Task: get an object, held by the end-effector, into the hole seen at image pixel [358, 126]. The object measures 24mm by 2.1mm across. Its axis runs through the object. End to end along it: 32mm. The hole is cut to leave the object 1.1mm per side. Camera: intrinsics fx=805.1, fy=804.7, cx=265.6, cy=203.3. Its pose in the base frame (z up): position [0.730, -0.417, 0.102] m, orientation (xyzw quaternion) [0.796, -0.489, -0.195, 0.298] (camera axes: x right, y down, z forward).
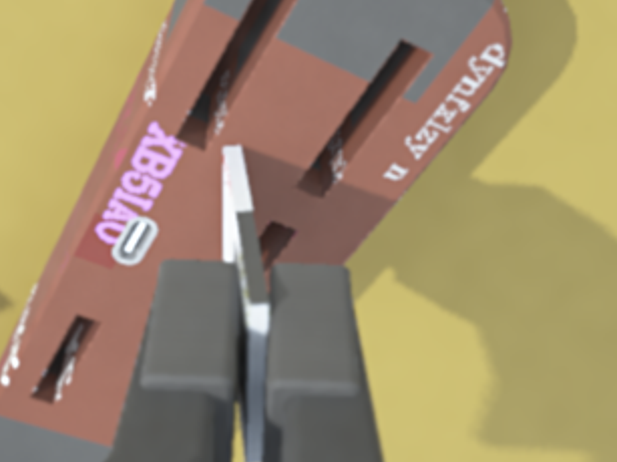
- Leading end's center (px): (231, 221)
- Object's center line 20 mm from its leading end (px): (245, 316)
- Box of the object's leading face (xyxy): [224, 145, 240, 288]
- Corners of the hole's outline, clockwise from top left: (401, 39), (432, 54), (321, 199), (294, 188)
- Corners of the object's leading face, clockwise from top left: (224, 145), (240, 145), (238, 287), (224, 288)
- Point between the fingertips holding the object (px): (252, 329)
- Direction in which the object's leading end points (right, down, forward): [-0.12, -0.55, 0.83]
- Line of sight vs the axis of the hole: 37°
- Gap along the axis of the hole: 2.0 mm
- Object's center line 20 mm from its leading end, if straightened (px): (223, 334)
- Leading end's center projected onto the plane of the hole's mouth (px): (232, 211)
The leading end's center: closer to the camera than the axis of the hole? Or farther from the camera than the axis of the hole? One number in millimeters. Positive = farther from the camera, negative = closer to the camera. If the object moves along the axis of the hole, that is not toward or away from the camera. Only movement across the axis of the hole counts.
14.5
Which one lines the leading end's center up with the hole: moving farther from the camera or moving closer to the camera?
Closer
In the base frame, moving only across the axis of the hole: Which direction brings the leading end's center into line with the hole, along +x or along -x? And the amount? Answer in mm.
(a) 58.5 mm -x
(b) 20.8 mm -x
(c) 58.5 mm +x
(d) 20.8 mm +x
d
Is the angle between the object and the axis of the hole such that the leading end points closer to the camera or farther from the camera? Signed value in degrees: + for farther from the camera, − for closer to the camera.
8
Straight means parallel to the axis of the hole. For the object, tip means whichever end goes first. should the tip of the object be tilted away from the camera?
no
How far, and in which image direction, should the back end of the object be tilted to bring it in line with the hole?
8° to the left
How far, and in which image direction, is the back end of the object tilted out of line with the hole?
8° to the right
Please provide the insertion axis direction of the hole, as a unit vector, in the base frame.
[0.00, 0.00, -1.00]
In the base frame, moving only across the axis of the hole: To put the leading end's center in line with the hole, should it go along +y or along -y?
-y
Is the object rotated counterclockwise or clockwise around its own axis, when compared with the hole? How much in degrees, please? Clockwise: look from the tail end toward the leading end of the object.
25° counterclockwise
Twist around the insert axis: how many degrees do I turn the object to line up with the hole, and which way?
25°, clockwise
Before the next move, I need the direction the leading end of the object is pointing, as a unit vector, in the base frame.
[-0.19, 0.06, -0.98]
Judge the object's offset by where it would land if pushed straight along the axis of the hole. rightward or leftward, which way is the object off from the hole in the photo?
leftward
